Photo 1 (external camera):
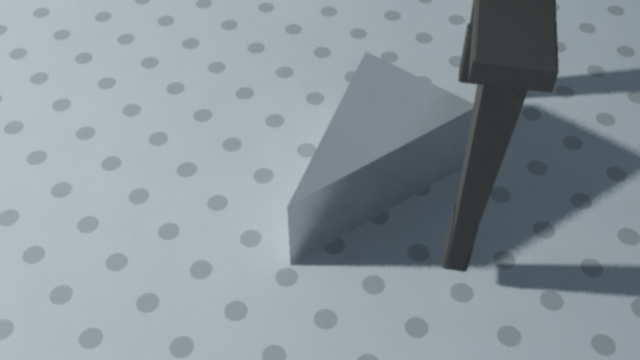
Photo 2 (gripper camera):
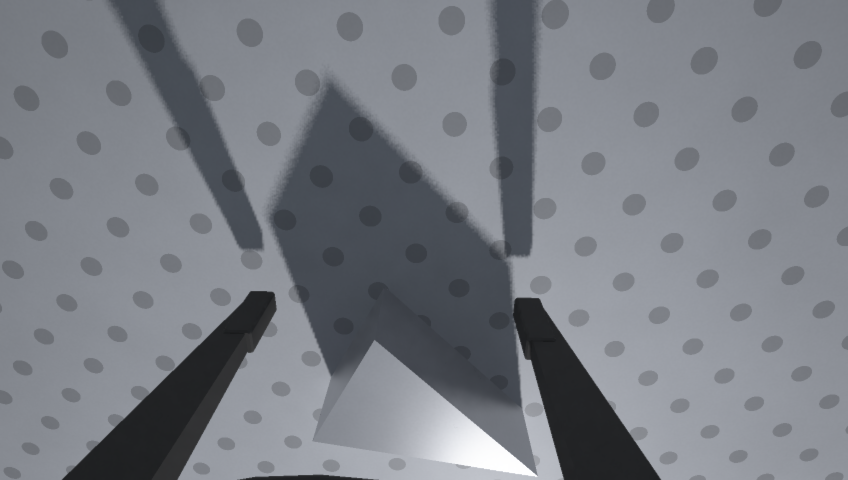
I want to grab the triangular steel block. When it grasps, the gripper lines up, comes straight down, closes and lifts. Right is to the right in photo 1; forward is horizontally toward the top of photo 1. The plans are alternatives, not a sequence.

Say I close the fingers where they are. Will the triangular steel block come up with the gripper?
No.

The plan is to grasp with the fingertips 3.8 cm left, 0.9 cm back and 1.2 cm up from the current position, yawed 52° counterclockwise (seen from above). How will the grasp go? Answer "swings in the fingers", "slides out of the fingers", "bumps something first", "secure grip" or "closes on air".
secure grip

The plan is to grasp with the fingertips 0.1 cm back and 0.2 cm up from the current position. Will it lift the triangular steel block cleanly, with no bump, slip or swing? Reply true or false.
false

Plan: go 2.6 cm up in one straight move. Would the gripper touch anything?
No.

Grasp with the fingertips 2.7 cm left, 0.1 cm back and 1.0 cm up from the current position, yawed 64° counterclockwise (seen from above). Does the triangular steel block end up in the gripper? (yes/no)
yes

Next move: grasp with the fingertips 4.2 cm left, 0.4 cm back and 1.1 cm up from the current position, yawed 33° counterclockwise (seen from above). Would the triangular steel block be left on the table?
No
